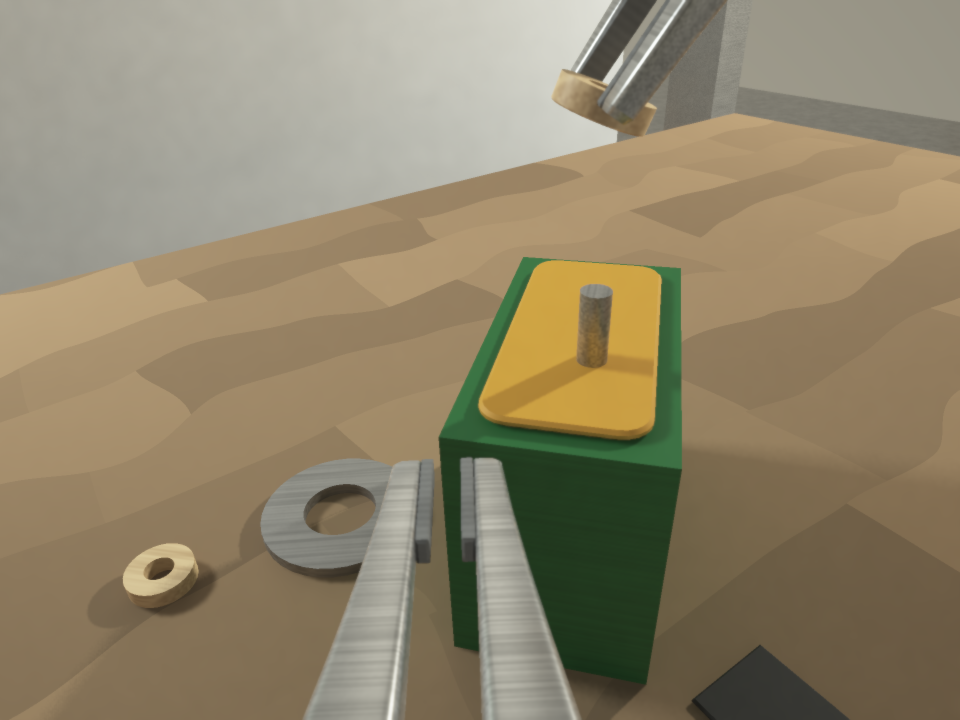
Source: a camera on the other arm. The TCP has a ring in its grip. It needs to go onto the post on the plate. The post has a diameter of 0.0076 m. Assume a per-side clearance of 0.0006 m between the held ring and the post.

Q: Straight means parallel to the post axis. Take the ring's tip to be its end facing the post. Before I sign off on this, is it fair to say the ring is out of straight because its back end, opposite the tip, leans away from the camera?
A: Yes
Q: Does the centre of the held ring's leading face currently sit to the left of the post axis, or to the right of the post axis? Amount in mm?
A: 2.1 mm left
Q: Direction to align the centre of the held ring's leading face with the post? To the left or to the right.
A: Right
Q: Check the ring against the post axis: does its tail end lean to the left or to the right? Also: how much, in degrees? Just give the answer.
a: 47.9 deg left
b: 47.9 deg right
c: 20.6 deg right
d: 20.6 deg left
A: c
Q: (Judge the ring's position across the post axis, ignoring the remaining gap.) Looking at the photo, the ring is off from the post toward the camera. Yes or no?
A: Yes
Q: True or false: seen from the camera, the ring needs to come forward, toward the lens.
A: False
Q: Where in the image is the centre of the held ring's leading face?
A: (597, 116)
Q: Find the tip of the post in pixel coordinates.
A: (596, 290)
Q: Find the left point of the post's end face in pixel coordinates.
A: (579, 290)
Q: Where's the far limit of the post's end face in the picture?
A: (596, 283)
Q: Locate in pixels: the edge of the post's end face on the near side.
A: (596, 298)
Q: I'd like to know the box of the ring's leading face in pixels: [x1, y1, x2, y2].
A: [550, 97, 643, 137]
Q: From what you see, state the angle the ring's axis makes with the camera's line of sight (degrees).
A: 84.0
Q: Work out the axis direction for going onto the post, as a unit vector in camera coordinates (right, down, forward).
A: [0.03, 0.85, 0.53]
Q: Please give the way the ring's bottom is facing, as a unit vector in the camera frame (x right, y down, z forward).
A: [-0.34, 0.82, 0.46]
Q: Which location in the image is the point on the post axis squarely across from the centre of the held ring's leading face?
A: (608, 113)
